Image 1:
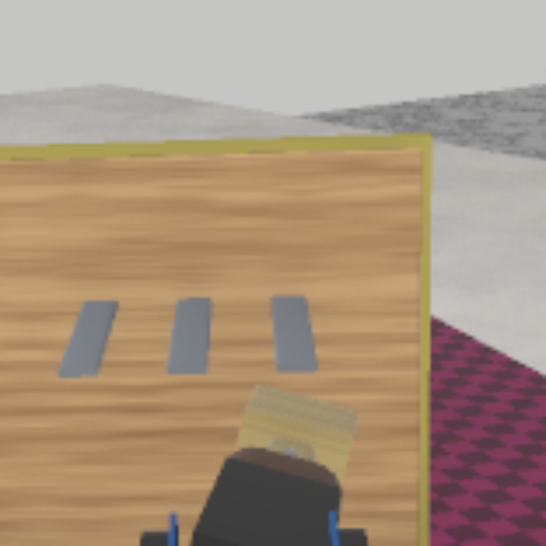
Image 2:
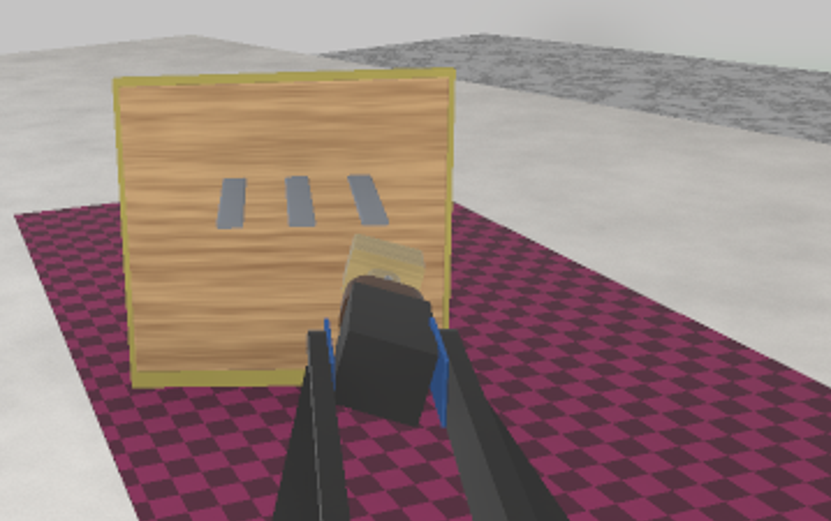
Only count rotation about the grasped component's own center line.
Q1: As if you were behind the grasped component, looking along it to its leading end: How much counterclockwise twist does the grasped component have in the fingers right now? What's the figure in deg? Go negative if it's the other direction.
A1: -15
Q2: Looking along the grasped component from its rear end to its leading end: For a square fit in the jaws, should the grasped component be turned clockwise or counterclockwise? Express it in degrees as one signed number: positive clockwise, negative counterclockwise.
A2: -15
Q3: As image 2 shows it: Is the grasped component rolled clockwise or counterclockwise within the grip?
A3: clockwise
